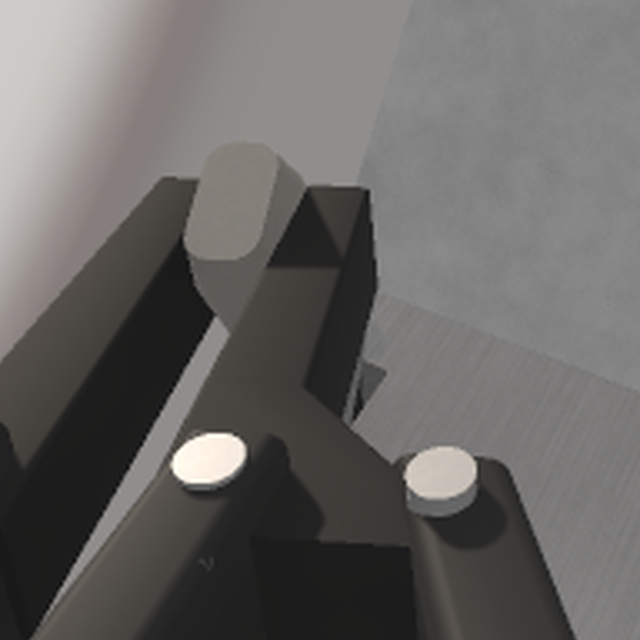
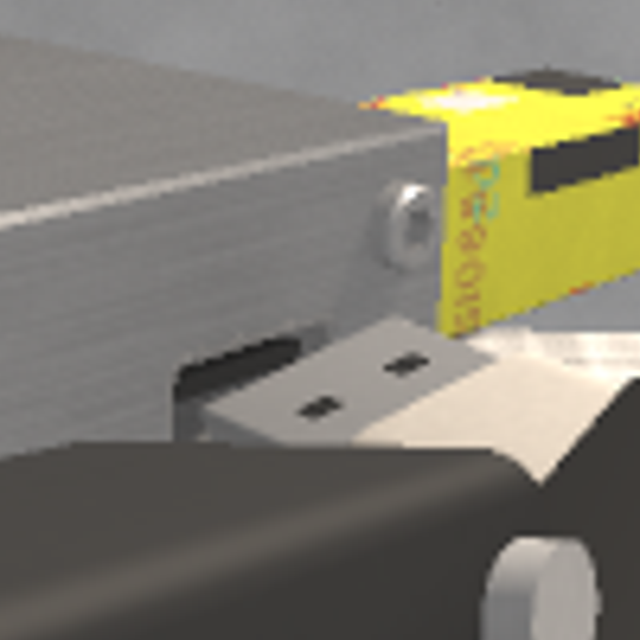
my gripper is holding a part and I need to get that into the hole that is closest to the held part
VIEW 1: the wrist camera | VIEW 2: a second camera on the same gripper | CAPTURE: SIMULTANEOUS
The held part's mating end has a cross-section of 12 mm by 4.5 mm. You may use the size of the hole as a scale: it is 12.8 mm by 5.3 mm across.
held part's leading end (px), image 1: [339, 383]
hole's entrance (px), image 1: [342, 401]
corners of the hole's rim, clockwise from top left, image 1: [351, 355], [389, 371], [333, 451], [293, 434]
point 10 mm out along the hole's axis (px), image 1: [340, 346]
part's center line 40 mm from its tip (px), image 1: [247, 226]
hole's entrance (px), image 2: [254, 388]
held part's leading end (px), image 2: [308, 394]
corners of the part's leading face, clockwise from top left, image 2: [196, 408], [393, 313], [411, 381], [219, 479]
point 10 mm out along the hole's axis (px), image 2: [418, 423]
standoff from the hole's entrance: 3.3 mm
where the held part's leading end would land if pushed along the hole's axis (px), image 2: [254, 382]
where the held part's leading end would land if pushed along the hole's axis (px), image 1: [340, 400]

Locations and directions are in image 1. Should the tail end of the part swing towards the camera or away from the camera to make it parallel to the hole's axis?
away

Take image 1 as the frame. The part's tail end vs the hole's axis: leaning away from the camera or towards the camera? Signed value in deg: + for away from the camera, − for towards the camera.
-17

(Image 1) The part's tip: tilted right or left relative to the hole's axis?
right

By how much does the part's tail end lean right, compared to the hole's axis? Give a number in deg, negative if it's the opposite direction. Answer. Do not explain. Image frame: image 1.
-11

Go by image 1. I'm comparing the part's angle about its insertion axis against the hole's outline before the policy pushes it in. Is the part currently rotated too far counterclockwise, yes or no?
Yes.

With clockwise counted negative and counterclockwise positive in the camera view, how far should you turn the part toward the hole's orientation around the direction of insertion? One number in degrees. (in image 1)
-18°

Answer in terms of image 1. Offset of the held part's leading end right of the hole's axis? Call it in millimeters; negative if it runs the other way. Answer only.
-0.3

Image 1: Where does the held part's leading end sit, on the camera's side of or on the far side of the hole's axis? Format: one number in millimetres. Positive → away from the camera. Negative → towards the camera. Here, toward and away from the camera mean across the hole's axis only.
0.2
